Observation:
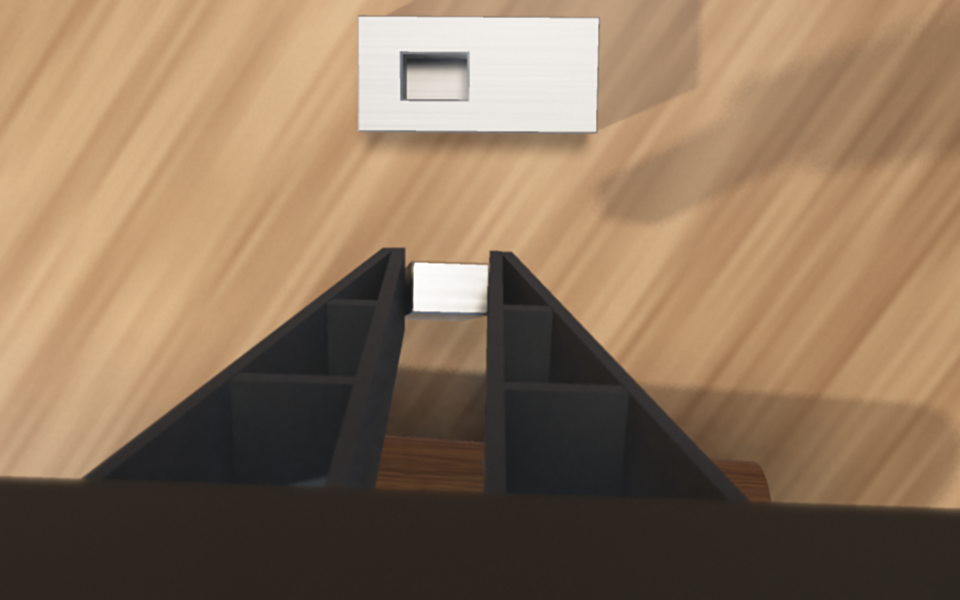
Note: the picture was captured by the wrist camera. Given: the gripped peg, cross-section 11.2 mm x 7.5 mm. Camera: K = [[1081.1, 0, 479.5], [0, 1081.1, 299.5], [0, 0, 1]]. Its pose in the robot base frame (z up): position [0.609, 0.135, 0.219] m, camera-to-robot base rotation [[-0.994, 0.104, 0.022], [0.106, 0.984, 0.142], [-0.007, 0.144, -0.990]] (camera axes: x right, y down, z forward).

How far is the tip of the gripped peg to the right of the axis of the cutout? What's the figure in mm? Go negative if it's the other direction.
-0.3
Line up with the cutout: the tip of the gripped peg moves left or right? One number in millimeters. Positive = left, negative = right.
-0.3
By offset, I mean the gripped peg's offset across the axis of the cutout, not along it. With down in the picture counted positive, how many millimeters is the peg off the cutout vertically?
37.9 mm
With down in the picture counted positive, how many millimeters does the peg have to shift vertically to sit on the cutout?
-37.9 mm
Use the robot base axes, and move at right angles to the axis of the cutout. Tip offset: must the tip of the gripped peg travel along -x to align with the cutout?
yes
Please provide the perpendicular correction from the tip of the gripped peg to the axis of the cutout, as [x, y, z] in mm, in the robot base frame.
[-4.4, -37.7, 0.0]
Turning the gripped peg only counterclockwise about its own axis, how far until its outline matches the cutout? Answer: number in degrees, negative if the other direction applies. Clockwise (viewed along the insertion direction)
1
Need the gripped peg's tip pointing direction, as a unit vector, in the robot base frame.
[0.16, 0.17, -0.97]
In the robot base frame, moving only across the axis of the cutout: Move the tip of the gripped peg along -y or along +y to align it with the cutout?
-y
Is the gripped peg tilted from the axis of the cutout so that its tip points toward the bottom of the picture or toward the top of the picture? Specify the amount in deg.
11° down
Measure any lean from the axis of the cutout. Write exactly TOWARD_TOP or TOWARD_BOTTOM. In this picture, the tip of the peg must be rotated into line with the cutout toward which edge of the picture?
TOWARD_TOP
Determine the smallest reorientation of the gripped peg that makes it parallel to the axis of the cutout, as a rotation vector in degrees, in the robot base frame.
[-10, 9, 0]
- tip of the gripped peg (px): (430, 298)
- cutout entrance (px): (434, 76)
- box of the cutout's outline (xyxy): [402, 53, 467, 99]
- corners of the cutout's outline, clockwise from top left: (402, 53), (467, 54), (467, 99), (402, 98)
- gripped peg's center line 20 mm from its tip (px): (442, 292)
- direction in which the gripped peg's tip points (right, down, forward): [-0.13, 0.05, 0.99]
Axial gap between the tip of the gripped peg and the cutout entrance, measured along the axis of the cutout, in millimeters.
Unclear when looking along the axis: about 6 to 26 mm. A side view would settle it.
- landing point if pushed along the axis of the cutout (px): (434, 289)
